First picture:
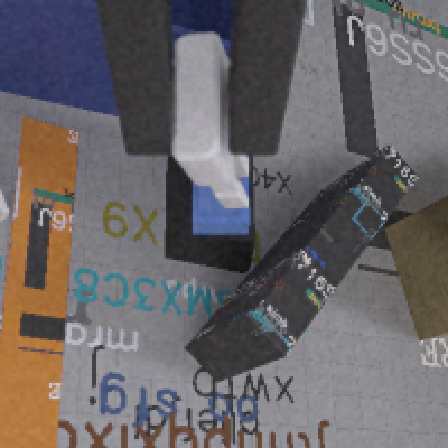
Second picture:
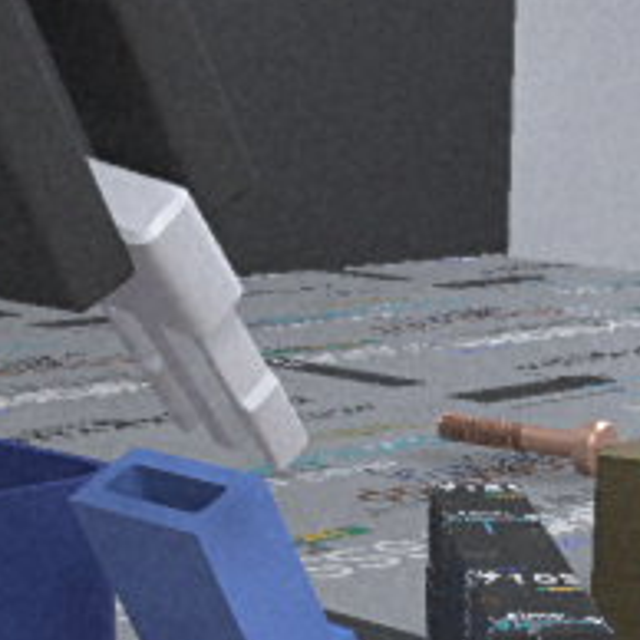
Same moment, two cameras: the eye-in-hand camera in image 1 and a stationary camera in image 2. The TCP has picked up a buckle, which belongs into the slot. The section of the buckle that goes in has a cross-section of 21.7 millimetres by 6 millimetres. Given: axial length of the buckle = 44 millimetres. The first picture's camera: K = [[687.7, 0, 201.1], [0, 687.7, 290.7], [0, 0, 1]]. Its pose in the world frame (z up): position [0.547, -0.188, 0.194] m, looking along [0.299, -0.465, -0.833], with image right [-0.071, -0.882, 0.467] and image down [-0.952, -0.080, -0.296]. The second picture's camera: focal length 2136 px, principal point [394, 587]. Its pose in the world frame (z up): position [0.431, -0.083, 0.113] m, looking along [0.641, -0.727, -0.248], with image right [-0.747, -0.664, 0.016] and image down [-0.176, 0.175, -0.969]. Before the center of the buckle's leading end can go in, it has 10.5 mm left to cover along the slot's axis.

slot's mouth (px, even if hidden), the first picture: [223, 125]
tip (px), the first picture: [237, 170]
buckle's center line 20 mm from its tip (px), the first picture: [220, 140]
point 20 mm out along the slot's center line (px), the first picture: [225, 79]
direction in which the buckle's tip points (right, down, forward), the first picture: [0.23, 0.16, 0.96]
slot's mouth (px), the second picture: [163, 488]
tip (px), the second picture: [243, 434]
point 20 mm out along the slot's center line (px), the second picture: [106, 366]
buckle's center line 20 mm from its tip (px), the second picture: [179, 330]
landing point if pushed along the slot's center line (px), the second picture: [271, 499]
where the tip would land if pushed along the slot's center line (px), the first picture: [235, 190]
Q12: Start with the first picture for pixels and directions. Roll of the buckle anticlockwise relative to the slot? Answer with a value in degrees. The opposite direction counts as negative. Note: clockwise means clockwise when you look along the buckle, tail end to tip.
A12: -1.8
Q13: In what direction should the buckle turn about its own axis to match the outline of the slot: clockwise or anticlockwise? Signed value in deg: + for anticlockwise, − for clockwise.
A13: 1.8
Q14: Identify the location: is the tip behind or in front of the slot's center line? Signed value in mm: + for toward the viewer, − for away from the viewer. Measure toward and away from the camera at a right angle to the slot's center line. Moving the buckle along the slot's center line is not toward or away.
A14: 19.6
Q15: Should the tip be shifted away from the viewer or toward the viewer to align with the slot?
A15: away
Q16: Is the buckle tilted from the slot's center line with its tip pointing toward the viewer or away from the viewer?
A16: away
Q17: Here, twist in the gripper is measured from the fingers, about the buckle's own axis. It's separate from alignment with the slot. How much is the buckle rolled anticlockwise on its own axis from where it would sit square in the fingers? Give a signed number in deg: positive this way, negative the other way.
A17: -0.6
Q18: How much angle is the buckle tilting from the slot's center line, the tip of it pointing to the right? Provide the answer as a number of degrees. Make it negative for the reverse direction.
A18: 12.4
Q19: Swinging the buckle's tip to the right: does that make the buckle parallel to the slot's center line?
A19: no
